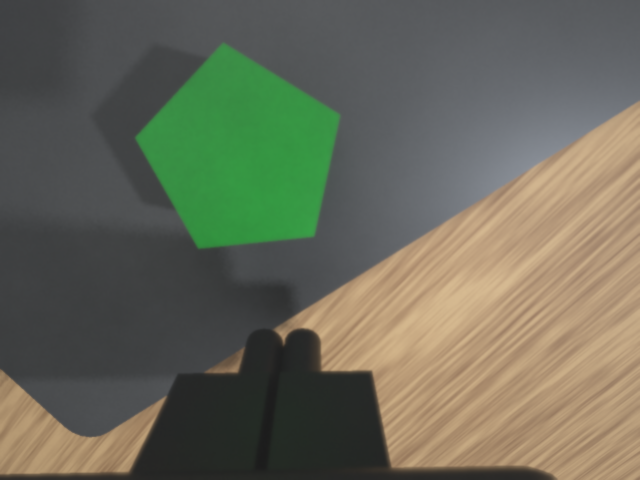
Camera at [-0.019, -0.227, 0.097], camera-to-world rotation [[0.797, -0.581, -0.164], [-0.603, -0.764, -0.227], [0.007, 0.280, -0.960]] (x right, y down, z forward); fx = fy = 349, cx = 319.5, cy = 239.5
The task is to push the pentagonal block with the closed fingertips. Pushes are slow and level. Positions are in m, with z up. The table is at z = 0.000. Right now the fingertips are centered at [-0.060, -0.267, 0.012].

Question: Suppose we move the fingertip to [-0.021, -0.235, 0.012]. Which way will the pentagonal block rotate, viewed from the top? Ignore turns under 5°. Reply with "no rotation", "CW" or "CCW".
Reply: CCW

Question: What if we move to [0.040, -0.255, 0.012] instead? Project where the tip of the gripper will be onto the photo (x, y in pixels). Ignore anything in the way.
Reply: [599, 77]
